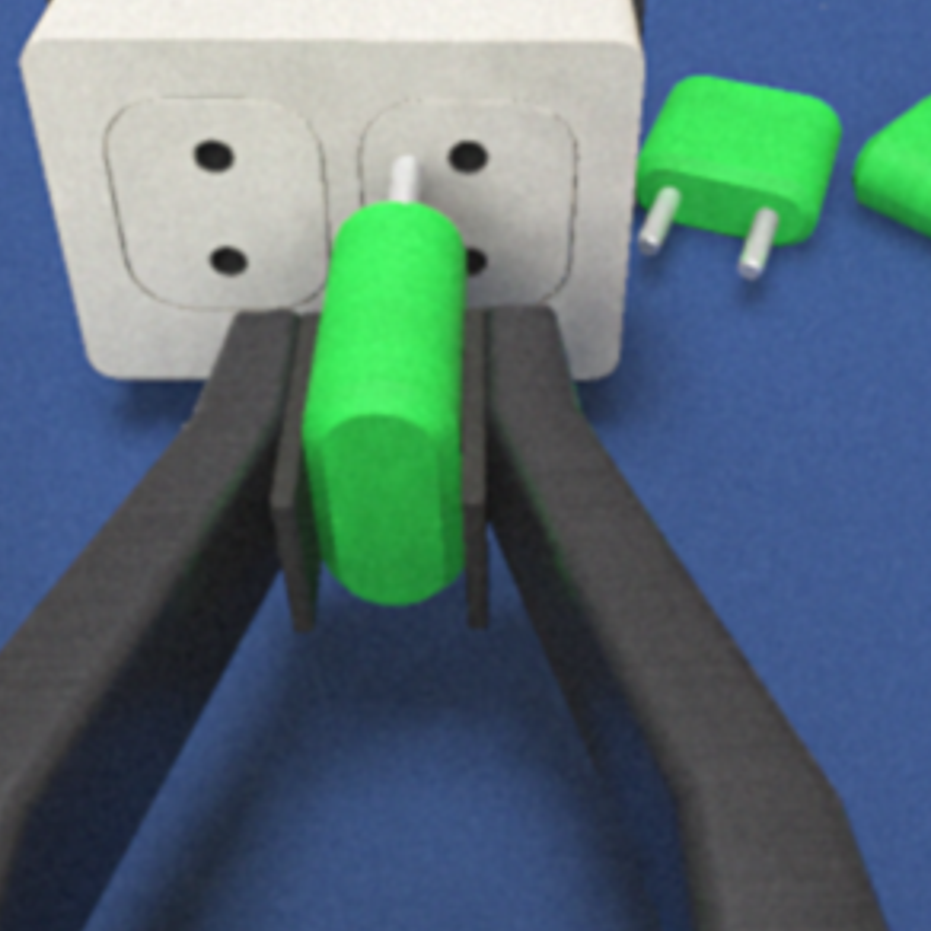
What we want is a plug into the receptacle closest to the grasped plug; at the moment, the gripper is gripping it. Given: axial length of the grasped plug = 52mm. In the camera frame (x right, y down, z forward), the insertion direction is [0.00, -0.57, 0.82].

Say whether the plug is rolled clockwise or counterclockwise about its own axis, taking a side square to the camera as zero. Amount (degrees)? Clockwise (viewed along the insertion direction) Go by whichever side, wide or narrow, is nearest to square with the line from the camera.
7 degrees counterclockwise
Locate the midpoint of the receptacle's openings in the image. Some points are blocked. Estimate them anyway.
(468, 211)
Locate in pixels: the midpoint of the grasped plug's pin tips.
(412, 219)
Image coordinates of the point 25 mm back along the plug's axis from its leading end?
(401, 341)
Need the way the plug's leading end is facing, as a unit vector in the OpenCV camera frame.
[0.01, -0.58, 0.82]
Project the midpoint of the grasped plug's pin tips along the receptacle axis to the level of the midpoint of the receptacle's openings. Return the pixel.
(413, 213)
